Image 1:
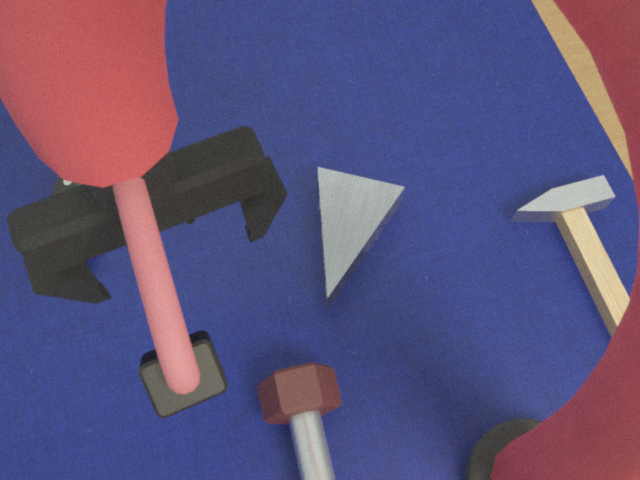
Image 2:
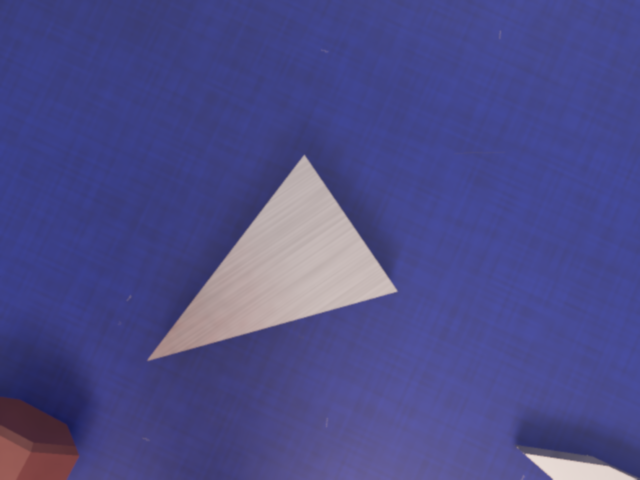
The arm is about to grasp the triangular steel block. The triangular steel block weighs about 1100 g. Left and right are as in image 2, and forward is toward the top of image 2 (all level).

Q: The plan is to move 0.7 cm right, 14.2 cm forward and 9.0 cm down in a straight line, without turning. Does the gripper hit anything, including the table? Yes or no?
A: No
